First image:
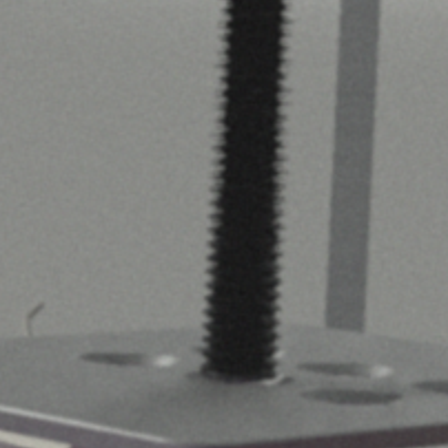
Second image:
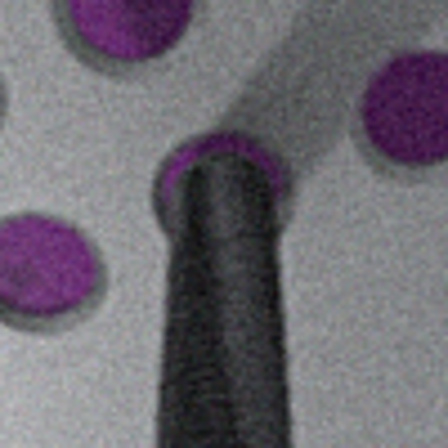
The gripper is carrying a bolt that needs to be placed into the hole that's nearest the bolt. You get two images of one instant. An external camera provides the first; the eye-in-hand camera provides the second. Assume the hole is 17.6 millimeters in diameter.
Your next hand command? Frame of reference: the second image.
It's lined up and straight, so slide it straight in.
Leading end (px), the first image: (238, 376)
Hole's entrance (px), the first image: (238, 377)
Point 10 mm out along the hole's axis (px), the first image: (241, 326)
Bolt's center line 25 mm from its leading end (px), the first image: (244, 249)
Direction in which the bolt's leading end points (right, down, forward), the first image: [-0.05, 1.00, 0.06]
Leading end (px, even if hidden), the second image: (223, 199)
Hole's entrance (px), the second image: (223, 198)
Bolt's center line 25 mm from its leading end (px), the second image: (223, 282)
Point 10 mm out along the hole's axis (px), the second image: (223, 230)
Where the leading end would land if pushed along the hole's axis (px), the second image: (223, 198)
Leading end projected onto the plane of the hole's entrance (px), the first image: (238, 377)
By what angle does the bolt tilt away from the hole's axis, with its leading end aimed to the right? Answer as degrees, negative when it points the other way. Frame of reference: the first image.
0
